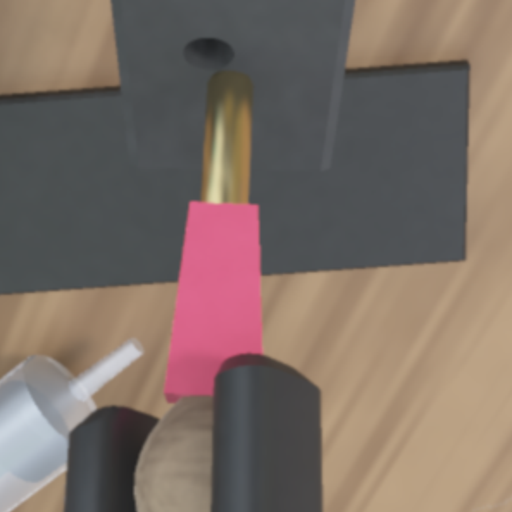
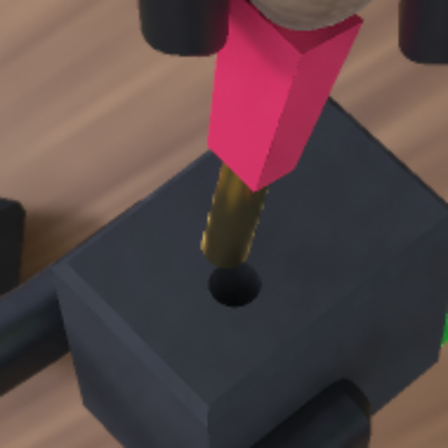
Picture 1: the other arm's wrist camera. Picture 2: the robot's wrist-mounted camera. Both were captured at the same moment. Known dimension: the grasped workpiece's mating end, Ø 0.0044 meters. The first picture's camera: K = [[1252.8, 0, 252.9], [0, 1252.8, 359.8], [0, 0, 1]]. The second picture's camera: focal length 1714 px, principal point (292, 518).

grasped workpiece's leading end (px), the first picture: (230, 78)
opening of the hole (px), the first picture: (208, 53)
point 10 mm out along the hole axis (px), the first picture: (206, 144)
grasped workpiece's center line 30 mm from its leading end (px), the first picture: (214, 397)
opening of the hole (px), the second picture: (234, 284)
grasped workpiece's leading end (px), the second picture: (223, 252)
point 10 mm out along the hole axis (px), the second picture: (232, 225)
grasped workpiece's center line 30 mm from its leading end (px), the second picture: (293, 4)
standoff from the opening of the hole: 2 mm
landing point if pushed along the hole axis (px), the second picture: (224, 265)
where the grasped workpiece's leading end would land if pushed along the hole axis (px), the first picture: (231, 58)

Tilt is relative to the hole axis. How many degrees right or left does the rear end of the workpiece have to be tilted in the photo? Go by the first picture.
1.7° right.

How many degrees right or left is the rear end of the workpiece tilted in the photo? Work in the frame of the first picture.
1.7° left.

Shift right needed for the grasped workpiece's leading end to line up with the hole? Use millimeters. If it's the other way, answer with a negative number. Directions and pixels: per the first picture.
-2

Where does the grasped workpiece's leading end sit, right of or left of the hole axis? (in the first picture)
right

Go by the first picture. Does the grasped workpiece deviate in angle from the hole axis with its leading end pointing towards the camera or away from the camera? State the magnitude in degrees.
towards, 14.0°
